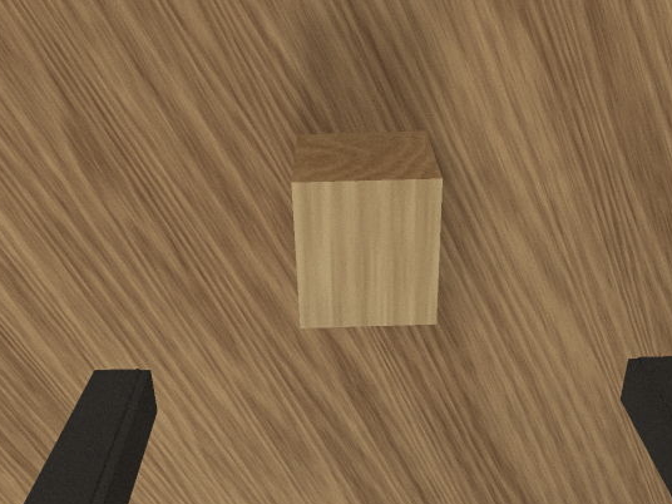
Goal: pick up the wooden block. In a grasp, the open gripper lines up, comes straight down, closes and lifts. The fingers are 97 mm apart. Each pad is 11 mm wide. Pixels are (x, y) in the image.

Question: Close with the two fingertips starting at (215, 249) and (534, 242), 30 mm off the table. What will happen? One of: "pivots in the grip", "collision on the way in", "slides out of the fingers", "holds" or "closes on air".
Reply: holds
